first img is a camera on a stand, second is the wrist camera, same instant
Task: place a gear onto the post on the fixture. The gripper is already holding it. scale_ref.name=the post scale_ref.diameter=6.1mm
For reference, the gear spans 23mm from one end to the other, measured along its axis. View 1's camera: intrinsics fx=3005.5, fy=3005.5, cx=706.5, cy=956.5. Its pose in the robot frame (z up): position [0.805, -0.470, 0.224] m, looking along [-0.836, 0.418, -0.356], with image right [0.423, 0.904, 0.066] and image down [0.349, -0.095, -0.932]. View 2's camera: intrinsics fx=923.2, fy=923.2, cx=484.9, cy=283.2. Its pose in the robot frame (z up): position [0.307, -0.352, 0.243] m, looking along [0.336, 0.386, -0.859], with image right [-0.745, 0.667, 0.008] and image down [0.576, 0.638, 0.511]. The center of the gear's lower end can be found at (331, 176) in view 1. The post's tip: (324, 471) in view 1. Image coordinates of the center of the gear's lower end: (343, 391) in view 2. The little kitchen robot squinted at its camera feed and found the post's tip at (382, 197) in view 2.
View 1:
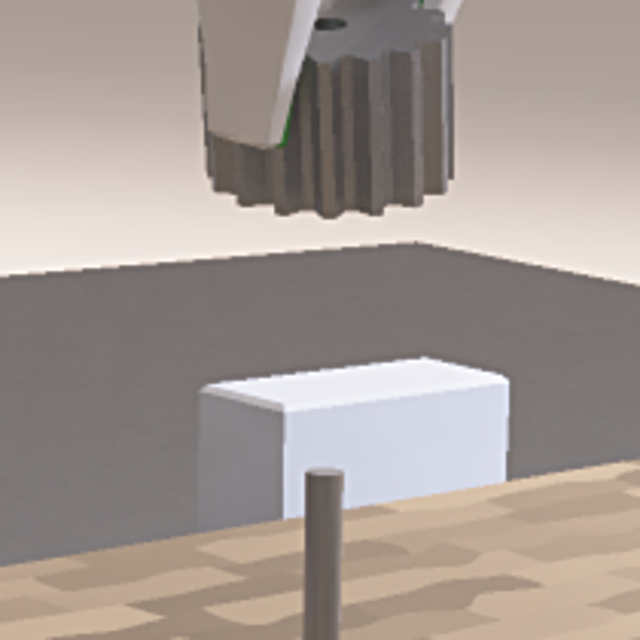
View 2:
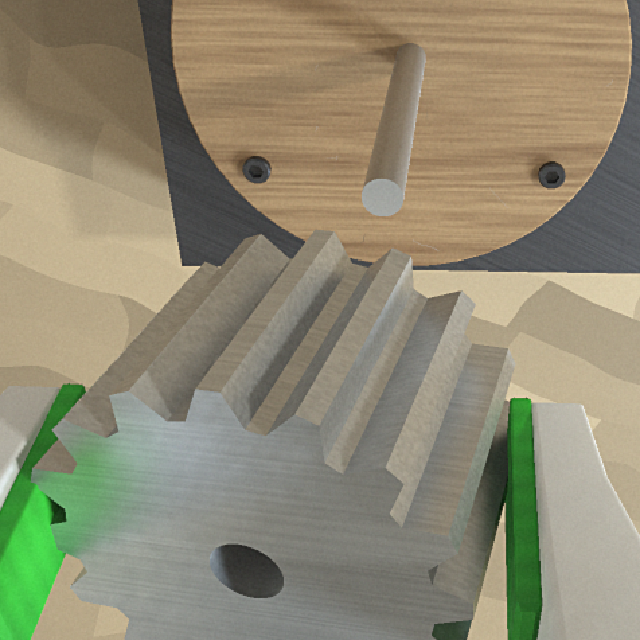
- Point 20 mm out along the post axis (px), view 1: (327, 344)
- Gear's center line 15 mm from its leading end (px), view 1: (327, 78)
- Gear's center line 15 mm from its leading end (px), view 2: (285, 498)
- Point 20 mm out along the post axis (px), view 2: (368, 266)
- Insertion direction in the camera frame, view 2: [-0.01, -0.51, 0.86]
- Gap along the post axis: 45.5 mm
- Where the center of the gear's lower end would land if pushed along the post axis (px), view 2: (382, 197)
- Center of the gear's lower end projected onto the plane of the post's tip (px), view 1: (324, 471)
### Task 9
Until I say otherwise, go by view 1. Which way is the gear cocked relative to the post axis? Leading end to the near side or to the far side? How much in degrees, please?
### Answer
12 degrees to the far side
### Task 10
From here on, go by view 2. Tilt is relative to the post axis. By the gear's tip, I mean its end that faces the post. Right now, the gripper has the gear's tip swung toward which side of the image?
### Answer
Right
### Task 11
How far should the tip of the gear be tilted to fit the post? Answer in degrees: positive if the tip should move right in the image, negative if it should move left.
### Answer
-12°
